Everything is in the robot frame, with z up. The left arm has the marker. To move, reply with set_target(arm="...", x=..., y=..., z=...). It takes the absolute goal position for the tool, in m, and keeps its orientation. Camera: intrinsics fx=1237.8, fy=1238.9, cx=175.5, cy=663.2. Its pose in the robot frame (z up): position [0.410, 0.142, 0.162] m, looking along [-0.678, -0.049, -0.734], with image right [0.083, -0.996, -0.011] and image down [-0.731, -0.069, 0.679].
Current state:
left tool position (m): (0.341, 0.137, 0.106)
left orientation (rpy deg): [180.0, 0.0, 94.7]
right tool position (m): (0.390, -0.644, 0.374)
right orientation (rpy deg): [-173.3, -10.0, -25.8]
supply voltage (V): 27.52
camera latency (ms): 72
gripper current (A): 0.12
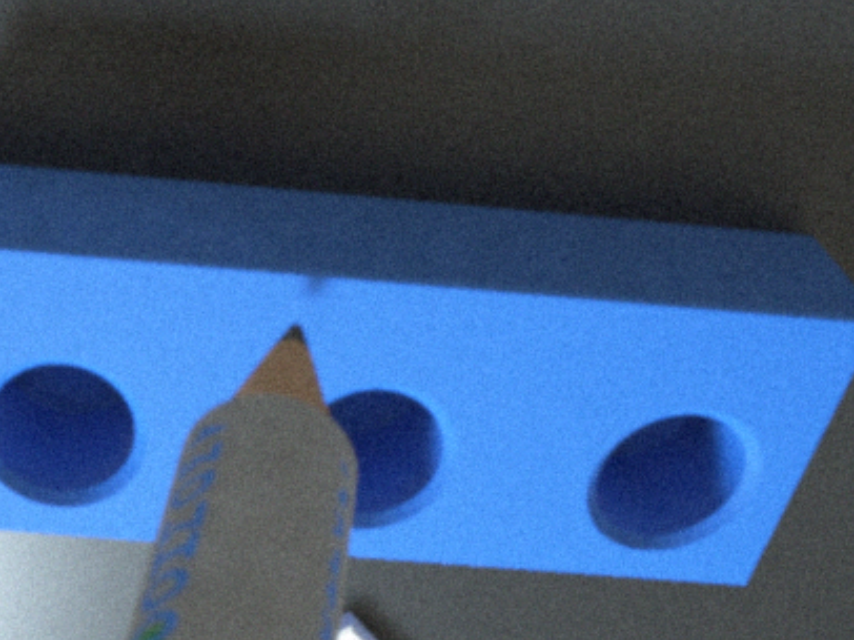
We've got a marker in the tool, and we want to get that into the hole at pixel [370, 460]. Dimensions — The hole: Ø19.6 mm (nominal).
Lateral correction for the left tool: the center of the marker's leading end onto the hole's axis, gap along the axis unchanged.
set_target(arm="left", x=0.321, y=0.124, z=0.106)
